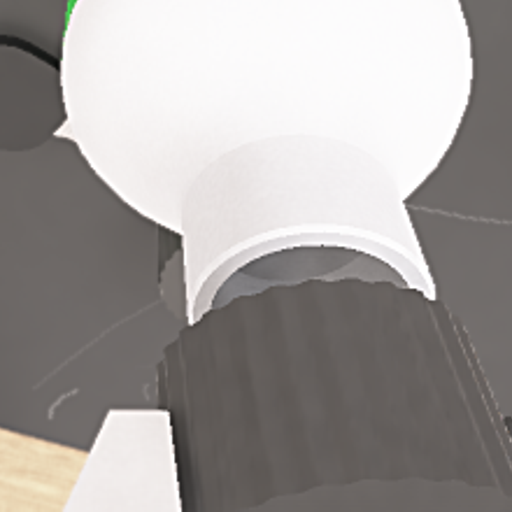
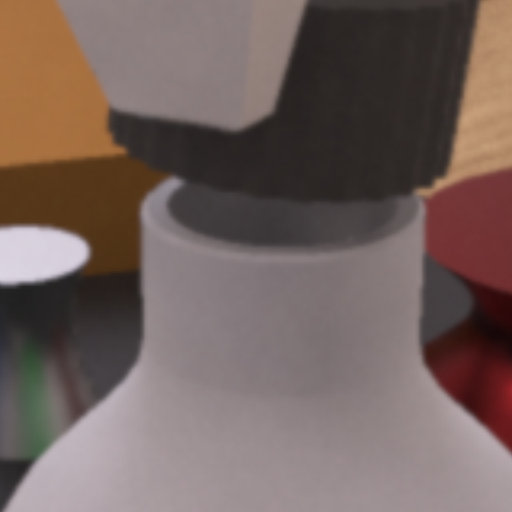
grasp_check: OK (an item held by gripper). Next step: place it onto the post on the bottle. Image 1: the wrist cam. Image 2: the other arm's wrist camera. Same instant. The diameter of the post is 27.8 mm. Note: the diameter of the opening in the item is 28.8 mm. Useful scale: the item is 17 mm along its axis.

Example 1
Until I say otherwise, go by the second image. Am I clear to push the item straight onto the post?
No. Swing the item's rear end 7° to the left, pivoting on its leading end. Move the item 1 mm to the right and 1 mm further from the camera. Then guide it straight on.
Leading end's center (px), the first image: (309, 369)
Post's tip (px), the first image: (310, 314)
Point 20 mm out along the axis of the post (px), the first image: (350, 502)
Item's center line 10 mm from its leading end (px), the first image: (334, 471)
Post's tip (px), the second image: (281, 202)
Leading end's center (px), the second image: (277, 141)
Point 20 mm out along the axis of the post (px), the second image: (284, 3)
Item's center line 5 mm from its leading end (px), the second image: (284, 91)
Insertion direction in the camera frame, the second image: [0.05, 0.90, 0.44]
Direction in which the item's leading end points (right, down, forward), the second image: [-0.07, 0.90, 0.43]
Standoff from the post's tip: 7 mm
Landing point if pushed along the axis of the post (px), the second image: (276, 207)
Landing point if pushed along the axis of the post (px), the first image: (298, 314)
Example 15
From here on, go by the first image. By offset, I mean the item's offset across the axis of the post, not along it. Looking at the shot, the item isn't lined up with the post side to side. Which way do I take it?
Right
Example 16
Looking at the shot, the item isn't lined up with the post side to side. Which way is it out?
Left
